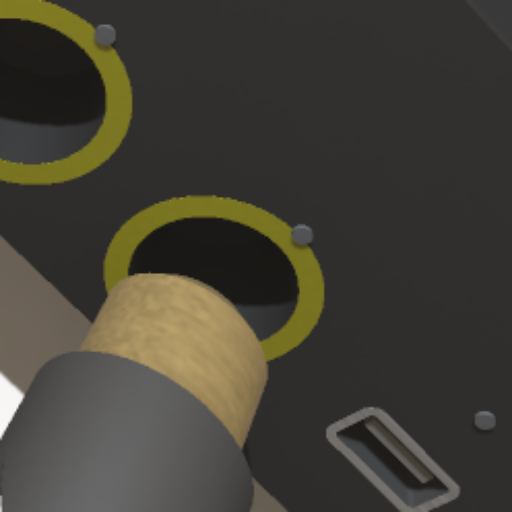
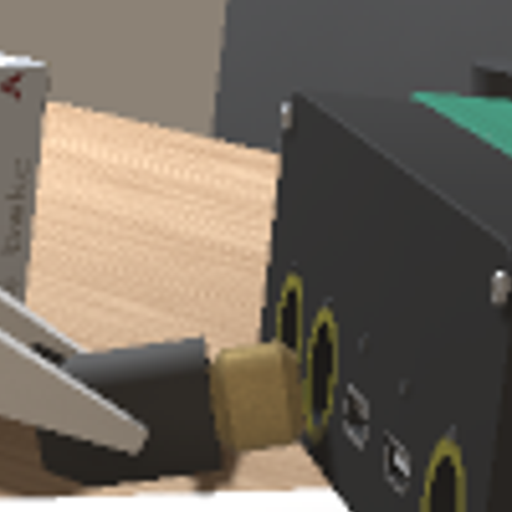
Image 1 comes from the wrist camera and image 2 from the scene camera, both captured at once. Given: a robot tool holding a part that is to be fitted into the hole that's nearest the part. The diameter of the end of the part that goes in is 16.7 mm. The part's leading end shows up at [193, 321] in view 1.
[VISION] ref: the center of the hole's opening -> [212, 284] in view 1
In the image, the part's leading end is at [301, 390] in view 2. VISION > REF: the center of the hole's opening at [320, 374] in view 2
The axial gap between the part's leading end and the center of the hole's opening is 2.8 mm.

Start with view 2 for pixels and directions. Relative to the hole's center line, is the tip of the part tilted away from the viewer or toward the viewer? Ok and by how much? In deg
Toward, 12°
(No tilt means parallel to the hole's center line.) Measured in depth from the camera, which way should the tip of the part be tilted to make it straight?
Away from the camera
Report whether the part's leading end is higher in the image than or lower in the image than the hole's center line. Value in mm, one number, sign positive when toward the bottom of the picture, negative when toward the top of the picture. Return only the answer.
2.8
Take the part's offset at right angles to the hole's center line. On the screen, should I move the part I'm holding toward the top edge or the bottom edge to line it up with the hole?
top
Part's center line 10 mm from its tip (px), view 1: [154, 407]
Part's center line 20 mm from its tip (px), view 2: [175, 408]
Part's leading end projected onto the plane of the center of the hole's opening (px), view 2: [319, 392]
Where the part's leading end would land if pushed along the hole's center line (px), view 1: [194, 299]
